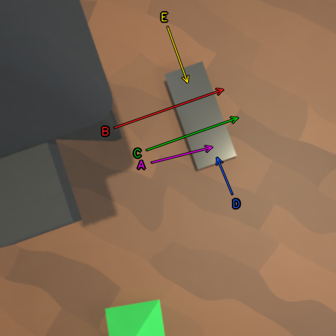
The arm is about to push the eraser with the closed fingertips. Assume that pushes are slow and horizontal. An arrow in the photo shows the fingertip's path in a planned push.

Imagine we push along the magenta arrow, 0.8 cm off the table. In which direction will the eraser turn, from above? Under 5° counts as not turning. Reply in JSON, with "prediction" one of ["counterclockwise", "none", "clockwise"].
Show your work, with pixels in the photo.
The push goes from (151, 162) to (211, 147).
In the photo, it goes mostly right.
The center of mass is at (200, 117).
The push's line passes below the center of mass.
Pushing right, below the center of mass, turns it counterclockwise.
Answer: {"prediction": "counterclockwise"}
